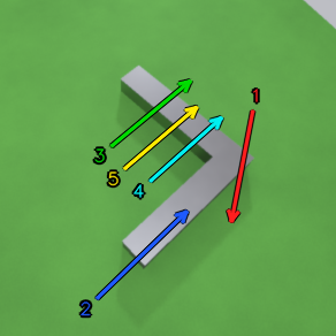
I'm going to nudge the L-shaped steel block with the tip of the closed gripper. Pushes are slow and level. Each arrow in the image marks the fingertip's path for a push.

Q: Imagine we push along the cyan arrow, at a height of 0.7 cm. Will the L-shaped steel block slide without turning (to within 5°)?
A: Yes.
